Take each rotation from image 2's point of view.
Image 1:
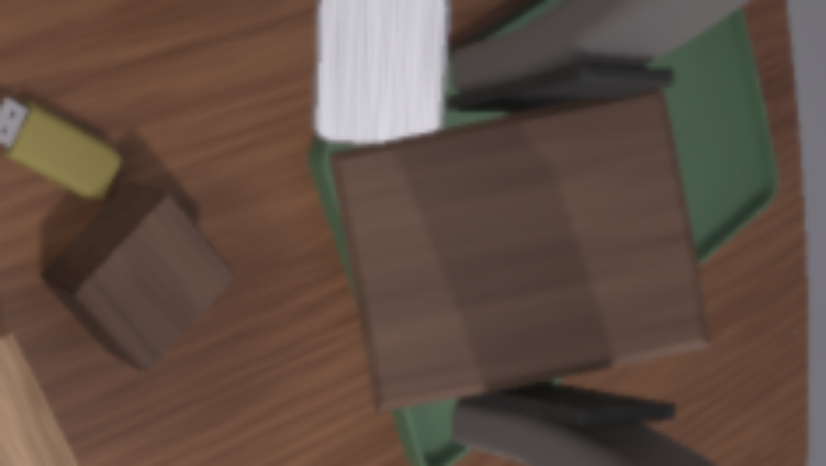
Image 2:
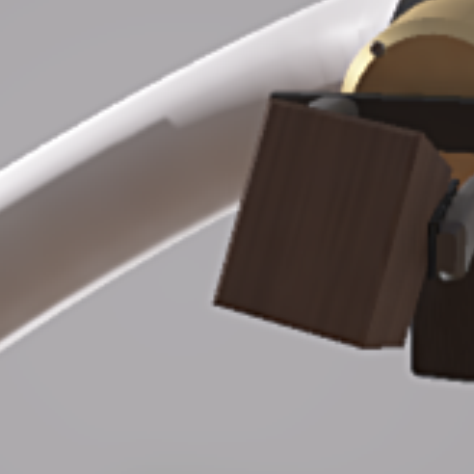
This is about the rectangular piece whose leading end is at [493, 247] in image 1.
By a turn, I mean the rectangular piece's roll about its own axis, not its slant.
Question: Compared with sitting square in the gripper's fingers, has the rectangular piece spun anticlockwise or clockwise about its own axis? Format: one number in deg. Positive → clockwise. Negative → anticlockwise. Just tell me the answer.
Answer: 11

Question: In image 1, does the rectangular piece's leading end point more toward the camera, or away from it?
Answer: away
